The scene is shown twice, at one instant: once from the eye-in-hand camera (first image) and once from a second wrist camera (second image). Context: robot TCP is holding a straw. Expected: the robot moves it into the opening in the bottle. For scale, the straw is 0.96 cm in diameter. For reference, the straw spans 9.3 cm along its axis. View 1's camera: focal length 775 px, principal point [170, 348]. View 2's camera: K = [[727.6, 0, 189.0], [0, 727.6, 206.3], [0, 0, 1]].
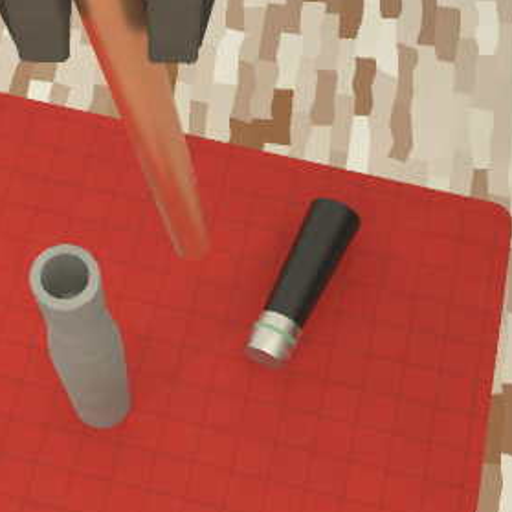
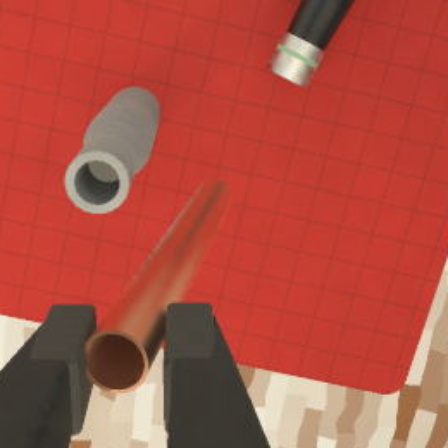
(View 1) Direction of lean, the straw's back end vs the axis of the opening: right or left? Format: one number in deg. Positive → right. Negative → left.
-10
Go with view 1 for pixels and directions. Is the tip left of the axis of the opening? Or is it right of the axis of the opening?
right
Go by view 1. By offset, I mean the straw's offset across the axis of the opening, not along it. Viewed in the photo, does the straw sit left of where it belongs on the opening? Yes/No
No
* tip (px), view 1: [192, 241]
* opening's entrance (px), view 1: [64, 276]
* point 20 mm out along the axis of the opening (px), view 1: [55, 245]
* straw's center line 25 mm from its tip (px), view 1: [176, 193]
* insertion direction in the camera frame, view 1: [-0.02, 0.28, 0.96]
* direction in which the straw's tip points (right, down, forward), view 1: [0.16, 0.27, 0.95]
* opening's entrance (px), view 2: [97, 182]
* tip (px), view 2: [214, 197]
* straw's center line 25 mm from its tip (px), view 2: [197, 224]
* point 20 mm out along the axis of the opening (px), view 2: [87, 199]
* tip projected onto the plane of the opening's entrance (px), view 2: [211, 179]
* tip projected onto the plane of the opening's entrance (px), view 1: [188, 274]
